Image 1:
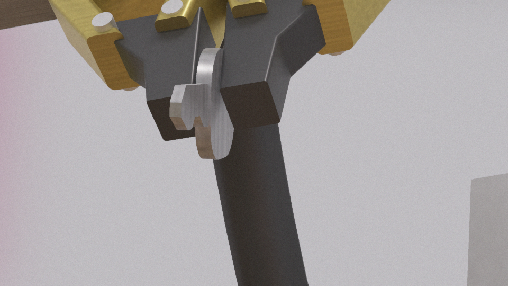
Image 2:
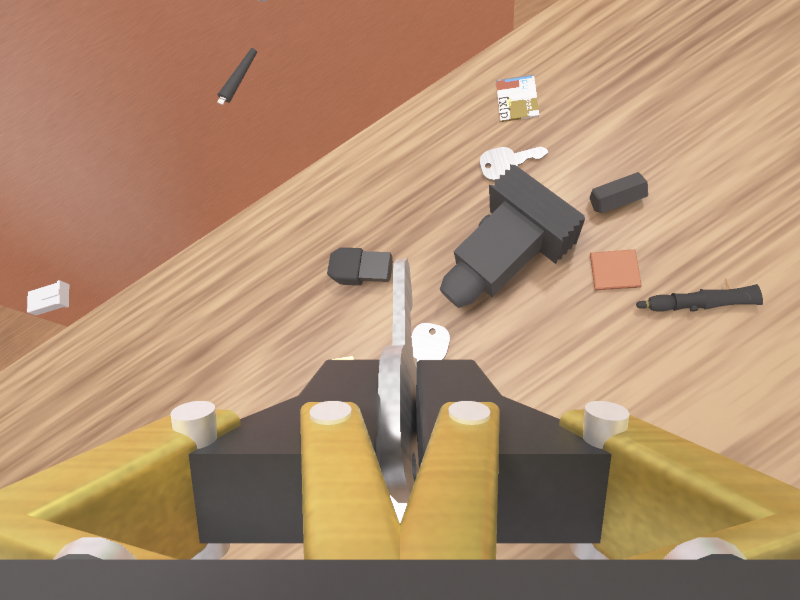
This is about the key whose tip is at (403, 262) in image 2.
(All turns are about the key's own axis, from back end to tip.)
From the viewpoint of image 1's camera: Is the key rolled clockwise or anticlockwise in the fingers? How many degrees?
clockwise, 11.0 deg
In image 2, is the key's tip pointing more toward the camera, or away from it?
away
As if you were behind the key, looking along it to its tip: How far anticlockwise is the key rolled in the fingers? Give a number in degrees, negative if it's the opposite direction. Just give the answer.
11.0
